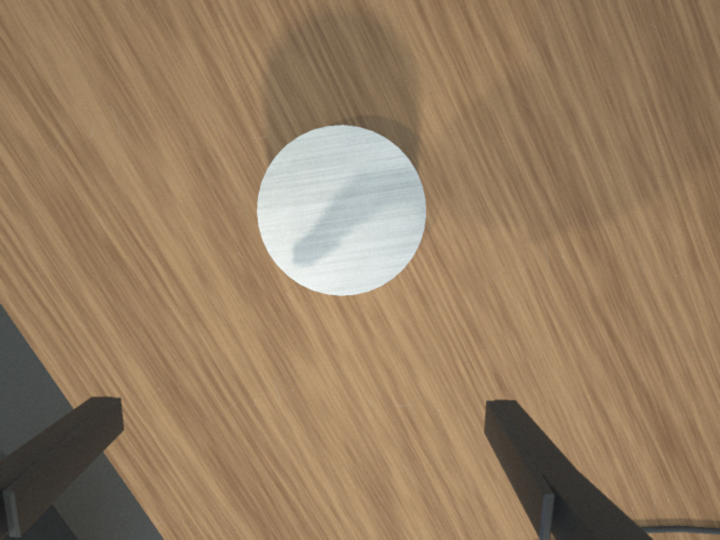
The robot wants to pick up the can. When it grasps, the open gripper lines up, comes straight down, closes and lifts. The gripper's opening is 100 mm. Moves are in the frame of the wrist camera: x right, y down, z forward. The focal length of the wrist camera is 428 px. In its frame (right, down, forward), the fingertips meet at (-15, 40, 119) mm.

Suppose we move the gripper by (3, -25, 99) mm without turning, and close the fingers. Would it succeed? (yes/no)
no
